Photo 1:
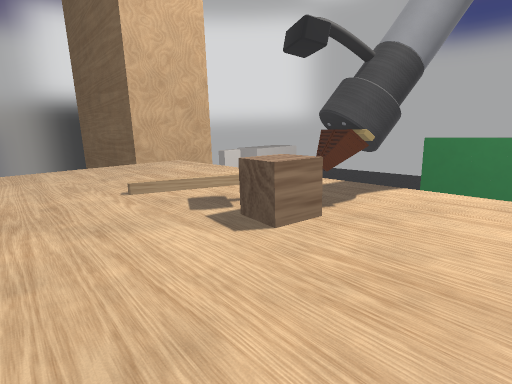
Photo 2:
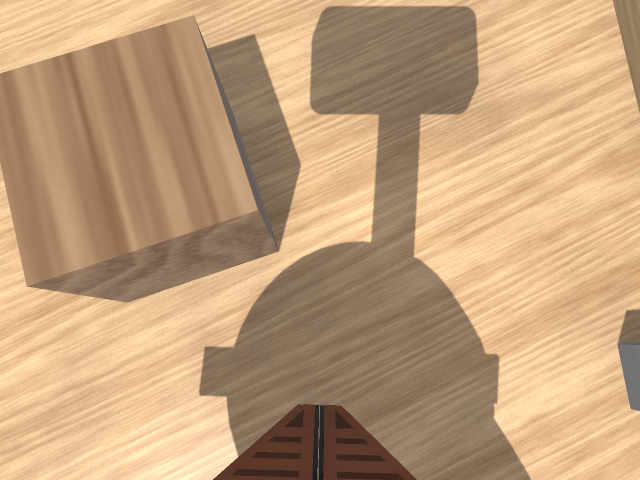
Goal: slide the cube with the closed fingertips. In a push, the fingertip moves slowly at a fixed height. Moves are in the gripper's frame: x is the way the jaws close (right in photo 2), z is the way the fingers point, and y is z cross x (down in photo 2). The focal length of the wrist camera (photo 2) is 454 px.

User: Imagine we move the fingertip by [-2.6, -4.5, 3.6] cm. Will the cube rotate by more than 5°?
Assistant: Yes

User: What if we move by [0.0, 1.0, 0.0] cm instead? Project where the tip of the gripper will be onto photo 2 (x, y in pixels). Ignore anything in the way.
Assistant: [318, 449]

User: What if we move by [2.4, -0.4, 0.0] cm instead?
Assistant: [412, 416]

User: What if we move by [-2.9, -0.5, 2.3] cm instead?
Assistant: [225, 347]
